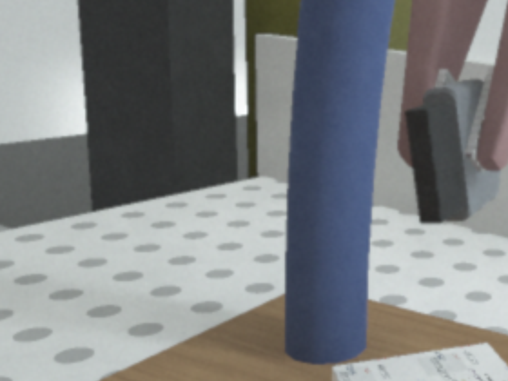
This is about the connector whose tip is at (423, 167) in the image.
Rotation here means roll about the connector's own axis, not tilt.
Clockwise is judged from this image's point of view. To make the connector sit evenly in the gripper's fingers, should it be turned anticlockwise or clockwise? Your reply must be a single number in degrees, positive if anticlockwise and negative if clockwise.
-4

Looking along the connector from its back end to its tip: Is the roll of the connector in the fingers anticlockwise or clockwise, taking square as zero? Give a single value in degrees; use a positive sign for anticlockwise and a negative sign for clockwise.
-4
